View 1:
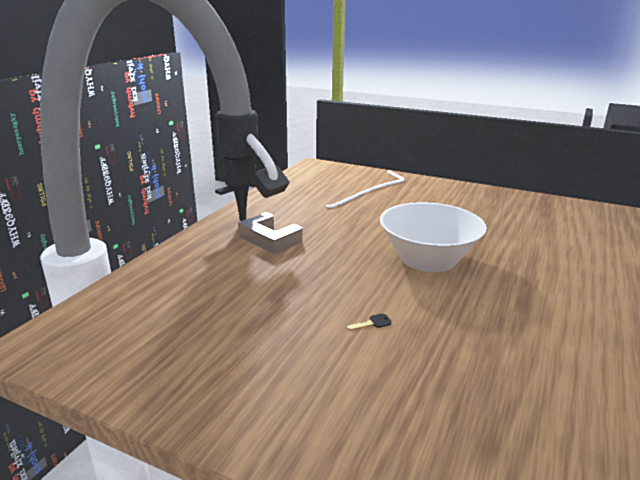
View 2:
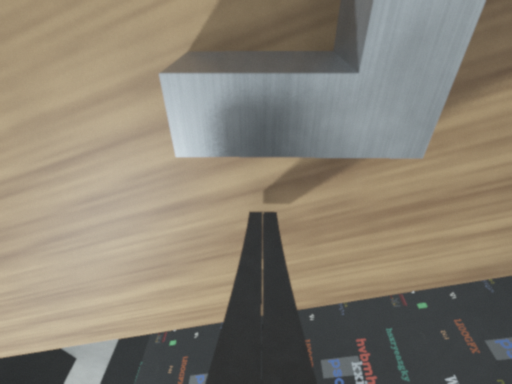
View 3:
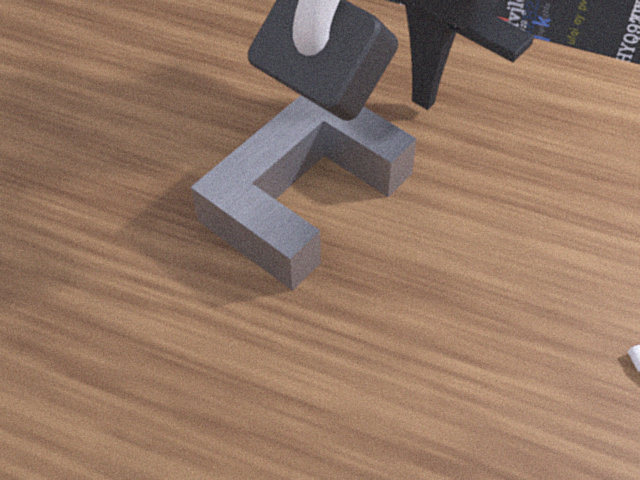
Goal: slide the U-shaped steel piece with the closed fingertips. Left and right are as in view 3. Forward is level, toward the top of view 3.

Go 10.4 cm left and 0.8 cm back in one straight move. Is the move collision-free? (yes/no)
no
